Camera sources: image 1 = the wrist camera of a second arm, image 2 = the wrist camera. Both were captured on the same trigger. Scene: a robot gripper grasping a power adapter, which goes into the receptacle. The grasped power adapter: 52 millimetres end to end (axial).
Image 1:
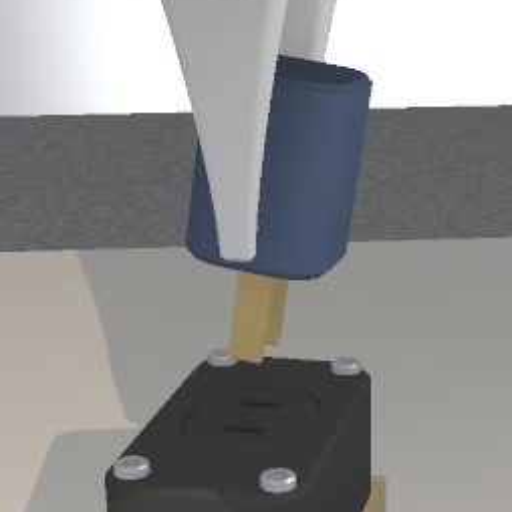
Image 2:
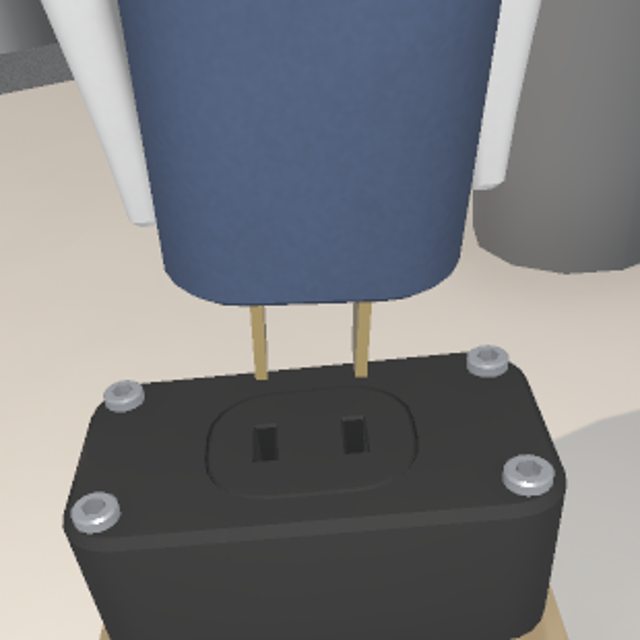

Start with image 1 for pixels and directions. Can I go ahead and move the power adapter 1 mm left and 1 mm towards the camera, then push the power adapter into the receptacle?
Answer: No. Swing the power adapter's top 9 degrees left and 2 degrees towards the camera, pivoting on its tip. Then make that move, and push it straight in.
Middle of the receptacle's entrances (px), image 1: (251, 415)
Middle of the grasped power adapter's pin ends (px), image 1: (253, 351)
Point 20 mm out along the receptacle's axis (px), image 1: (248, 315)
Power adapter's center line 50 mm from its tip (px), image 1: (291, 80)
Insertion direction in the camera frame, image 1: [0.00, 0.91, 0.41]
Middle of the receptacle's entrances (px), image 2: (310, 438)
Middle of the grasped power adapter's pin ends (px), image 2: (310, 364)
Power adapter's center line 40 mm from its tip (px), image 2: (307, 31)
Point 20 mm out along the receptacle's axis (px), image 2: (295, 313)
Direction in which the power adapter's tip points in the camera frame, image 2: [0.03, 0.63, 0.78]
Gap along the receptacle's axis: 13 mm
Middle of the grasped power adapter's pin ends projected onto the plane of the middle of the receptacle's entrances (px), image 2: (318, 439)
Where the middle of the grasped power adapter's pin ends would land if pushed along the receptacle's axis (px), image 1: (255, 413)
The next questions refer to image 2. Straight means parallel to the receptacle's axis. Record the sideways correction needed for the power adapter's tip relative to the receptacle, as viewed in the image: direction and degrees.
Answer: Right, 4°
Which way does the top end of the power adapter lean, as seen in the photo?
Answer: Right
